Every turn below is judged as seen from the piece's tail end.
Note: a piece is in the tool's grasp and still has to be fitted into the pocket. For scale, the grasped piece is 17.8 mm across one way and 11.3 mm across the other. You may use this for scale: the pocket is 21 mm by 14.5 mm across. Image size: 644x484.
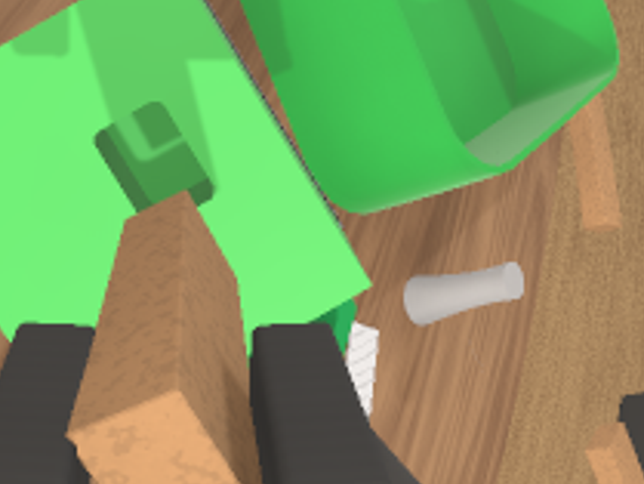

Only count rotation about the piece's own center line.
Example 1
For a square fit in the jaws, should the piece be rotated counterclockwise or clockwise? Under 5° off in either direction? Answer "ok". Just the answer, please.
Clockwise

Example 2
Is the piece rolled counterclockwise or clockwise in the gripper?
Counterclockwise
